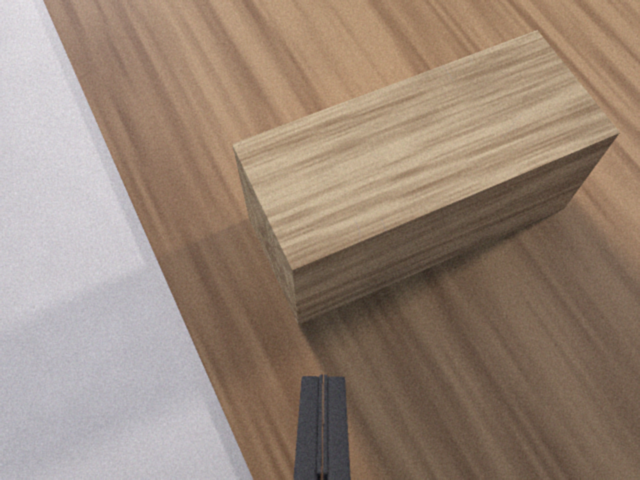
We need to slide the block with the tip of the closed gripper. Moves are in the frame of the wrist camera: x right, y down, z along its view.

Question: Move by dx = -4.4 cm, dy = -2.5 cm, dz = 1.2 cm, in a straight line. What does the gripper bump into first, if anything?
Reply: Nothing

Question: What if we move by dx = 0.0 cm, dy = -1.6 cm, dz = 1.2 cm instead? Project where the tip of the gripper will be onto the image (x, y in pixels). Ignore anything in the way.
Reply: (322, 324)

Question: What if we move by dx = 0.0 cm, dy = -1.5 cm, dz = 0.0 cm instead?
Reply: (322, 335)
